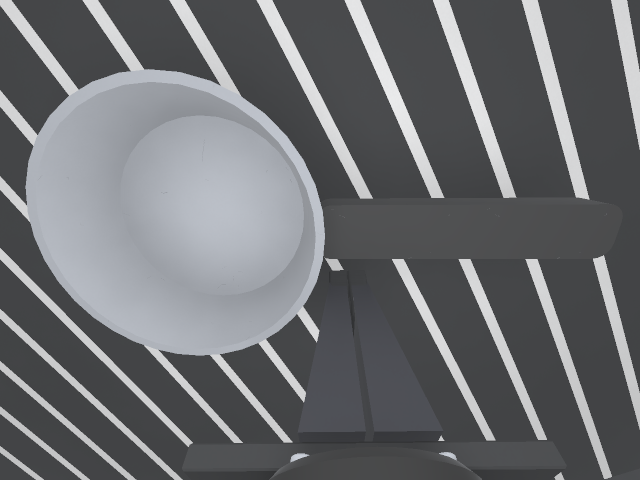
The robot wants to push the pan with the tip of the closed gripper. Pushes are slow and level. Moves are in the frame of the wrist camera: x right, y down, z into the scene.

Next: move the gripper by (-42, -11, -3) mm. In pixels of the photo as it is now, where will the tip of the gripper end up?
(259, 259)

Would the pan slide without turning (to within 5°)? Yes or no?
No
